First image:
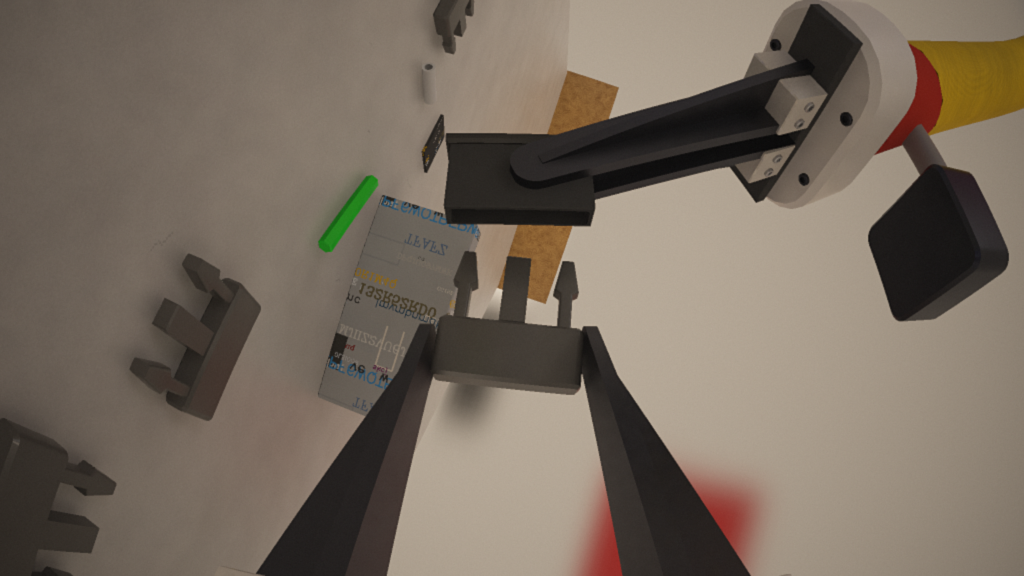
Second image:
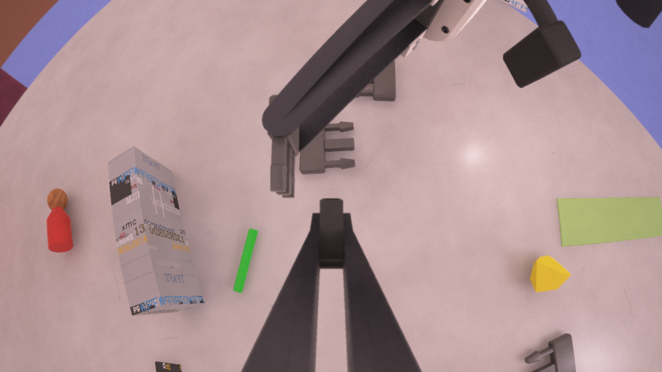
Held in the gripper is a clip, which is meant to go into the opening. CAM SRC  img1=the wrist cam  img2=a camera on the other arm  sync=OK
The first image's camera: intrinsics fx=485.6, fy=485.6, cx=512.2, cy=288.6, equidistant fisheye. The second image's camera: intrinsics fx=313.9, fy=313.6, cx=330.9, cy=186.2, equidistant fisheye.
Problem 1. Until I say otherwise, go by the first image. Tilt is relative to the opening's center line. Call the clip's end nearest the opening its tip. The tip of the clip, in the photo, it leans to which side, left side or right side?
right
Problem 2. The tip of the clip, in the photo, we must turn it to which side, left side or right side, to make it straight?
left
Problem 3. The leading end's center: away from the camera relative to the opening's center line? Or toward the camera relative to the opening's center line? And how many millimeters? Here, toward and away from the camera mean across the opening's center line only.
away, 21 mm
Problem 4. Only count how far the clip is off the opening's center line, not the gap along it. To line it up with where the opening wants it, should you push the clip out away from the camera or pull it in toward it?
Pull in
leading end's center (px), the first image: [519, 260]
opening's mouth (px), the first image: [519, 216]
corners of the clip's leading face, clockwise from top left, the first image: [464, 250], [574, 261], [572, 271], [465, 260]
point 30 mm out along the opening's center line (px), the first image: [518, 321]
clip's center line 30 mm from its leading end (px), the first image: [508, 355]
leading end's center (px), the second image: [283, 194]
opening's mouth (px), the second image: [331, 198]
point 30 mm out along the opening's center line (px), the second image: [331, 130]
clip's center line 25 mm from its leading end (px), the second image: [285, 139]
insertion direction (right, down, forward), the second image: [0.00, 1.00, -0.02]
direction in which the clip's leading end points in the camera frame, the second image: [0.00, 0.99, -0.12]
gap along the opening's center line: 2 mm
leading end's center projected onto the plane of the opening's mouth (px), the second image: [283, 198]
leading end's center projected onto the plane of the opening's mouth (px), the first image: [519, 255]
